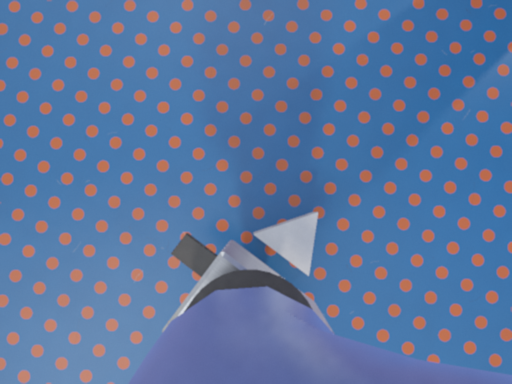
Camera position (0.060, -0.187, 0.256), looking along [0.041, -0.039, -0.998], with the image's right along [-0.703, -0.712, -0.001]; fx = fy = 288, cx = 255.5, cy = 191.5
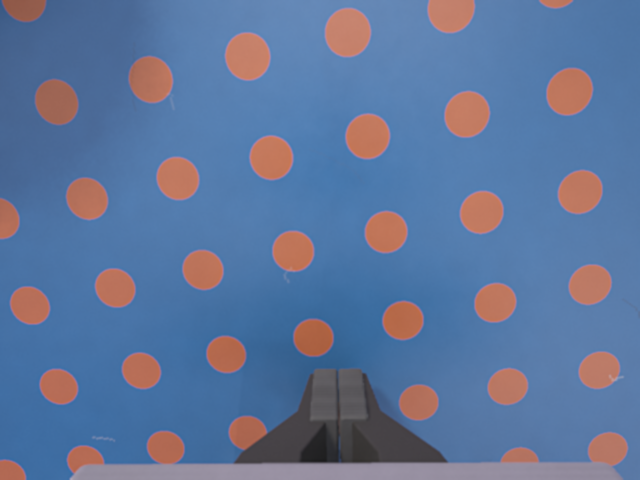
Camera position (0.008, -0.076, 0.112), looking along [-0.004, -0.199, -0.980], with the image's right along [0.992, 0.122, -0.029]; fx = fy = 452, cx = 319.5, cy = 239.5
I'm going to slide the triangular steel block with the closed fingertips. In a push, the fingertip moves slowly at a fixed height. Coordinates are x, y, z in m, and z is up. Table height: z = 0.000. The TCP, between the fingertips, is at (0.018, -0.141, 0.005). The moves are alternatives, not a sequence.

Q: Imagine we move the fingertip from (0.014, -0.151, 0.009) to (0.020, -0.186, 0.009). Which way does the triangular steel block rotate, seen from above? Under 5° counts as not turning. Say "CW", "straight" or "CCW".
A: straight

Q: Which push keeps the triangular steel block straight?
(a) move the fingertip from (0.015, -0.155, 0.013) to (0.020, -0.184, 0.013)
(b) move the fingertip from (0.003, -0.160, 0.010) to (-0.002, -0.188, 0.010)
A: (a)

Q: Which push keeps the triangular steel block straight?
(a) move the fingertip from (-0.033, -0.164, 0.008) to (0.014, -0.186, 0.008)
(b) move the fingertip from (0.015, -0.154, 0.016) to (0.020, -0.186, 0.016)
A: (b)

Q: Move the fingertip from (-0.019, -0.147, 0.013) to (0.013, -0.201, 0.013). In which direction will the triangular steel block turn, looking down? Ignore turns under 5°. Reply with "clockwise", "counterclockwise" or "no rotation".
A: counterclockwise

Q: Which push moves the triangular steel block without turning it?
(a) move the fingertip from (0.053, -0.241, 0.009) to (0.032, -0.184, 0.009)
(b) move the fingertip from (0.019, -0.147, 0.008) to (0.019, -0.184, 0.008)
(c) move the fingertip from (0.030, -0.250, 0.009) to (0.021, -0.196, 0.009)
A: (b)
